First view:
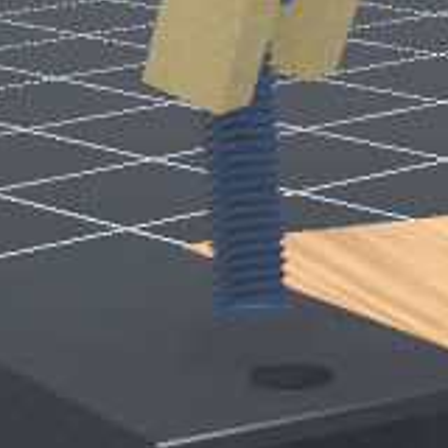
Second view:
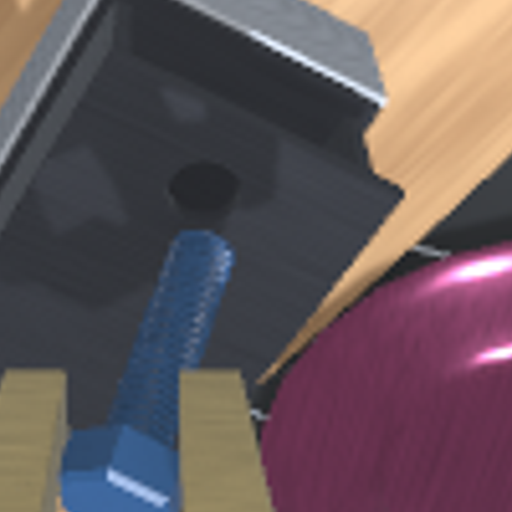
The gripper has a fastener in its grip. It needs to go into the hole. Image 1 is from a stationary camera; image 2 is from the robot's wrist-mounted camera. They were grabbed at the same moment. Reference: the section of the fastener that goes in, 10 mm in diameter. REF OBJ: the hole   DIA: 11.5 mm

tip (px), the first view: (251, 313)
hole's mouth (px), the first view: (290, 376)
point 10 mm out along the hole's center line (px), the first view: (291, 298)
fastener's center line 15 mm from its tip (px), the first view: (243, 194)
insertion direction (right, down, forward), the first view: [0.02, 0.93, 0.37]
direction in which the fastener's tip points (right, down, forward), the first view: [0.07, 1.00, 0.01]
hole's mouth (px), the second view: (204, 192)
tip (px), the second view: (203, 249)
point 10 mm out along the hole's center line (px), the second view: (205, 229)
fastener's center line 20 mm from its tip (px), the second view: (167, 351)
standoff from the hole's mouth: 7 mm
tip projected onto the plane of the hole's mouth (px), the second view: (202, 222)
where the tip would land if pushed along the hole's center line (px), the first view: (251, 370)
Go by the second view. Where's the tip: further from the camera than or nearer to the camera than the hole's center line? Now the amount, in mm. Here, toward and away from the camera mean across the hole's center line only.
6 mm further
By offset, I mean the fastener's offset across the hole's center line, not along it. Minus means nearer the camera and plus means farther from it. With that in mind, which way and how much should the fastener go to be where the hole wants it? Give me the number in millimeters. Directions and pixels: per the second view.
-6 mm
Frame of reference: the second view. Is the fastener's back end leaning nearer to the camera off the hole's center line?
no
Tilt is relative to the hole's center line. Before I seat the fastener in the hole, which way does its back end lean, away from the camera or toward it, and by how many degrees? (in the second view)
Away from the camera, by 13 degrees.
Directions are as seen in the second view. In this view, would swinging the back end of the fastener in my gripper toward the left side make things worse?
Yes
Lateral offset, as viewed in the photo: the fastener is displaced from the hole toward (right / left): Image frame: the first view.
Left
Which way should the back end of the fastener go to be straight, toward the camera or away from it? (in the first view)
Toward the camera, by 20°.
